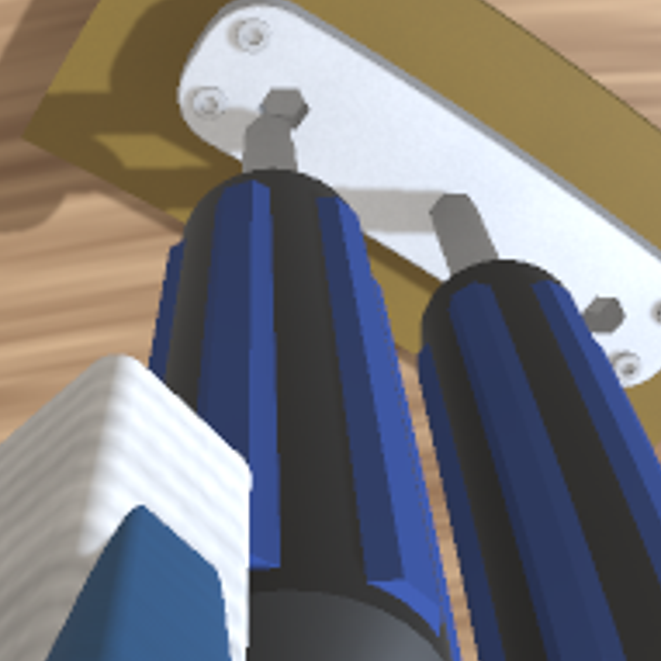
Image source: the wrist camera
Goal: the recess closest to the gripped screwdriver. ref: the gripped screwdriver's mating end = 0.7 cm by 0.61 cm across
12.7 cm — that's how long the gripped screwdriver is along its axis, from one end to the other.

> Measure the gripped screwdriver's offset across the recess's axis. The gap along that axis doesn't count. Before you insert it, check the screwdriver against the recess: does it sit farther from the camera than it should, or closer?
Farther
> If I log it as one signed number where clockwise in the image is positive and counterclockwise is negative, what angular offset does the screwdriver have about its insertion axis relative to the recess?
17.1°
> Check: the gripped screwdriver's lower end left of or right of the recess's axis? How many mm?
left, 2 mm
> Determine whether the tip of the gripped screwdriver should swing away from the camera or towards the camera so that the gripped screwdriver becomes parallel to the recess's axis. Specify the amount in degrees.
towards, 1.4°
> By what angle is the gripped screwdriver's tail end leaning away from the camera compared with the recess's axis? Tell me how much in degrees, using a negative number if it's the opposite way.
-1.4
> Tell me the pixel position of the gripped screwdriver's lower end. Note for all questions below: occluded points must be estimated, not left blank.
(268, 134)
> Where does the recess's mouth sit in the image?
(283, 108)
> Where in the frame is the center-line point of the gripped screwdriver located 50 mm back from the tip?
(272, 253)
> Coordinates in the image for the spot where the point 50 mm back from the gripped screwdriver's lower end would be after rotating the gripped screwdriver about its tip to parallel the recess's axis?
(270, 264)
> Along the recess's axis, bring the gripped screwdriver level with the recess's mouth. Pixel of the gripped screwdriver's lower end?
(268, 130)
